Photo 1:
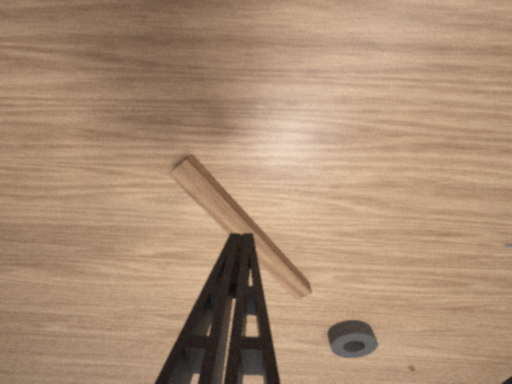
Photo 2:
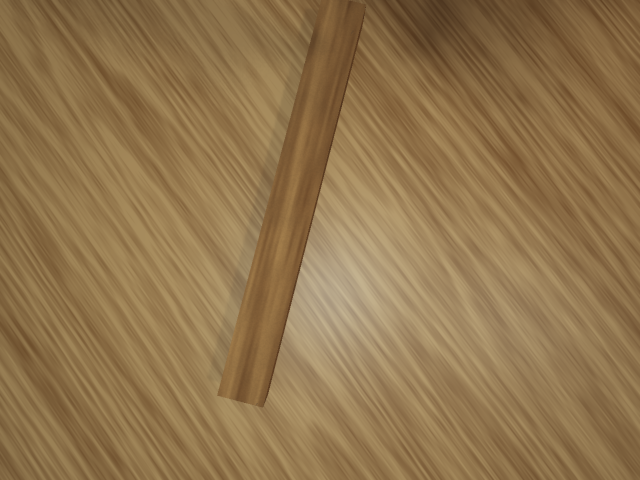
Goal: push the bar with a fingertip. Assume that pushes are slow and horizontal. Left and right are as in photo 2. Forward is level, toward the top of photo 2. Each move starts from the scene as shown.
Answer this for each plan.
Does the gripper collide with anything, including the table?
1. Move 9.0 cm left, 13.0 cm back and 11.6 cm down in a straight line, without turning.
Yes.
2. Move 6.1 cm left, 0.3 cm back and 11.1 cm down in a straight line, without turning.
Yes.
